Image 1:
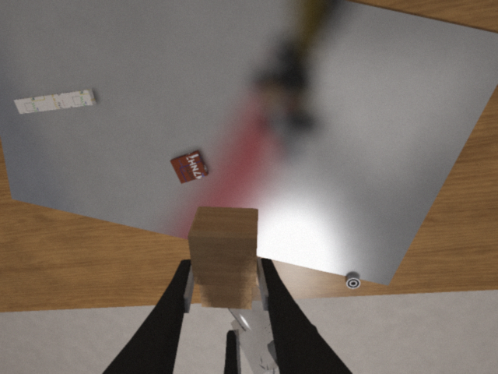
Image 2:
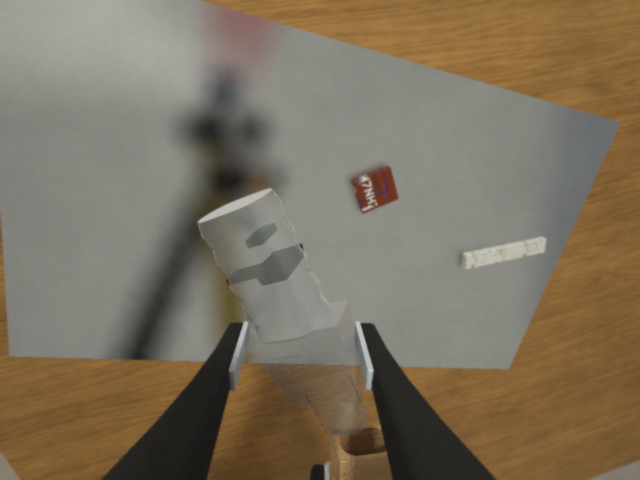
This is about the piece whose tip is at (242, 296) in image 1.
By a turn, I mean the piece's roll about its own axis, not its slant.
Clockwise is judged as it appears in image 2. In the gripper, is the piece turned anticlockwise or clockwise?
Clockwise

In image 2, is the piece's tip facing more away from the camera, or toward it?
Away
